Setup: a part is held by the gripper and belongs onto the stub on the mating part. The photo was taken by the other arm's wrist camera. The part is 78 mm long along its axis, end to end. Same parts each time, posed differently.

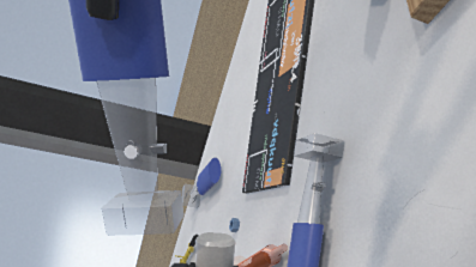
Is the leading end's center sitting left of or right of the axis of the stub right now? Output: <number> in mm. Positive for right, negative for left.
-21.5
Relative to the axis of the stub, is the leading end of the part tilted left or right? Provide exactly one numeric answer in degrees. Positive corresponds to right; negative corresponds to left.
7
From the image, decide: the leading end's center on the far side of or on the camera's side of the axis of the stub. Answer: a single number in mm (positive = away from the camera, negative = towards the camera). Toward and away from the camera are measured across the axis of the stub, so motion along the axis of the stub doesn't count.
3.7
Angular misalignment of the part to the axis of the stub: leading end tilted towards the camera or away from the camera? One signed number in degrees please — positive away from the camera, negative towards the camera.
-5
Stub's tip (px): x=216, y=237

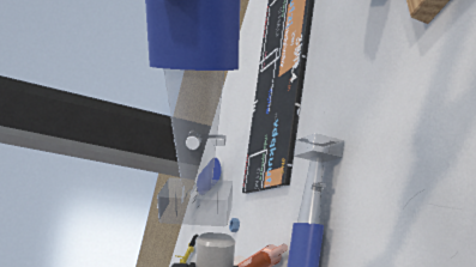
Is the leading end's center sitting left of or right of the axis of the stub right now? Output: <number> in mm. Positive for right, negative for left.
-6.2
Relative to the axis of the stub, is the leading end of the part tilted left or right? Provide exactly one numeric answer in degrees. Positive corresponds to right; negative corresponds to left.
3
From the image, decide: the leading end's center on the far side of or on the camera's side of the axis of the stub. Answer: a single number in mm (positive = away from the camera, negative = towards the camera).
3.7
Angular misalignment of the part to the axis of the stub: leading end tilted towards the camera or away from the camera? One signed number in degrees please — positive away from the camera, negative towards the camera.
1
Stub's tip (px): x=216, y=237

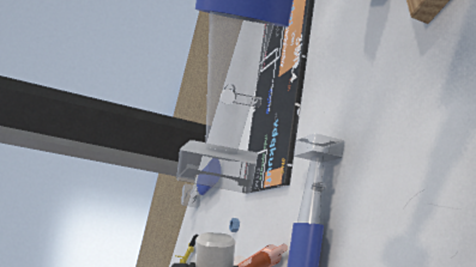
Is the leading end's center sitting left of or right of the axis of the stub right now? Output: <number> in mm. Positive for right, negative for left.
-0.7
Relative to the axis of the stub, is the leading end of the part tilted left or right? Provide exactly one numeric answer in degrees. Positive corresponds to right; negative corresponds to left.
-6
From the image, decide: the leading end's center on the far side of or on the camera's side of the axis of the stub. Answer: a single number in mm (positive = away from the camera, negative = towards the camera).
-2.1
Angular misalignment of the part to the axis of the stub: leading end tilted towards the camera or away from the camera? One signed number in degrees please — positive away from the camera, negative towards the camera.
-4
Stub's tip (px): x=216, y=237

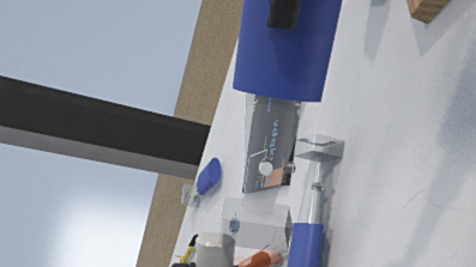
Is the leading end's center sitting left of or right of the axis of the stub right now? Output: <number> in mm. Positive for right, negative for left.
11.6
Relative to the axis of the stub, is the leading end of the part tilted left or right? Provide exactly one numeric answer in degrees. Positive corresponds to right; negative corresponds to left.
-4
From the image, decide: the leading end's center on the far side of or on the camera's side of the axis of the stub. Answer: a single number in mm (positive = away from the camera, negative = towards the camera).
-0.1
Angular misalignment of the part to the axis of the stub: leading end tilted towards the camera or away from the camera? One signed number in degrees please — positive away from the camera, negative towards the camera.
1
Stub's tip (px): x=216, y=237

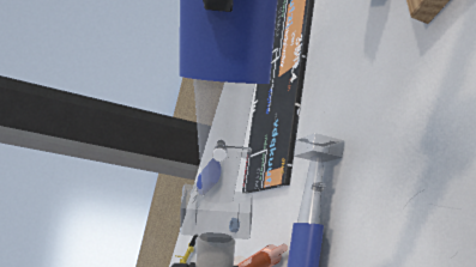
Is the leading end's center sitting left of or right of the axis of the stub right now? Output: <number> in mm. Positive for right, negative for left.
0.0
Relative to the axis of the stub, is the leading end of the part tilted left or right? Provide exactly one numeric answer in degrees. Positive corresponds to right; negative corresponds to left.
0
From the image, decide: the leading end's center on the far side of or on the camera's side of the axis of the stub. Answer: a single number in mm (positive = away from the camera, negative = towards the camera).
0.0
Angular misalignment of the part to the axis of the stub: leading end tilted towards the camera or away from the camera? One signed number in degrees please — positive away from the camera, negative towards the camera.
0
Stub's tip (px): x=216, y=237

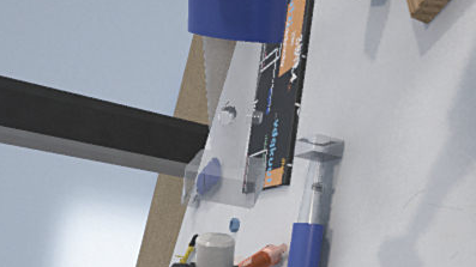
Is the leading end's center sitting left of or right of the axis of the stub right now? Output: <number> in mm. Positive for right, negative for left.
2.1
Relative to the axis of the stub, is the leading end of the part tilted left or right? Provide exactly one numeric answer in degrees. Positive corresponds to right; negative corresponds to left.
0
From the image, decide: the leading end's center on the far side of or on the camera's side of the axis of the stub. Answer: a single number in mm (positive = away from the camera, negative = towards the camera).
1.3
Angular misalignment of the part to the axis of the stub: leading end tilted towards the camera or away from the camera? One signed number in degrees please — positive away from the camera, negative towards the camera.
7
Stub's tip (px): x=216, y=237

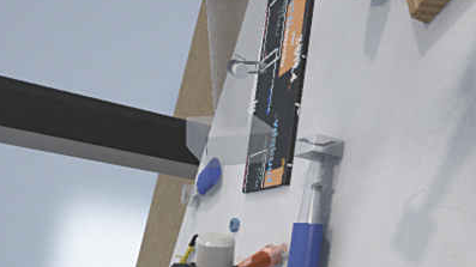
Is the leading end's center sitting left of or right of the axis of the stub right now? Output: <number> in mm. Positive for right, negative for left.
2.4
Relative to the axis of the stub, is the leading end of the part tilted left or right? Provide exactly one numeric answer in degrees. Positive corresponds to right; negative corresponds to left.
0
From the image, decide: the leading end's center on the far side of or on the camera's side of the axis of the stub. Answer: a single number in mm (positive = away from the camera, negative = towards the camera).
-0.1
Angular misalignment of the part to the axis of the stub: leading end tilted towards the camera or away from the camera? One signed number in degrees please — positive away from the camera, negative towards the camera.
6
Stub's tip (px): x=216, y=237

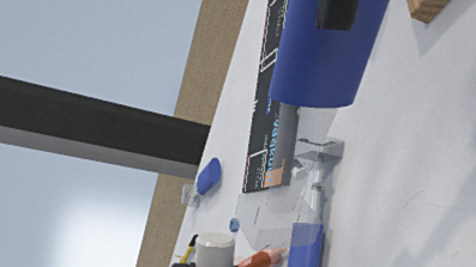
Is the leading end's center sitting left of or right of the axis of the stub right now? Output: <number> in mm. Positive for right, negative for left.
17.7
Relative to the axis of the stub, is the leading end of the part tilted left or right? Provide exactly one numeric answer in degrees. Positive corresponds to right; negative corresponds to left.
-7
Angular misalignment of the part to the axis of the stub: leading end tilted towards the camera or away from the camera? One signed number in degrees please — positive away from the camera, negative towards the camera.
13
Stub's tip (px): x=216, y=237
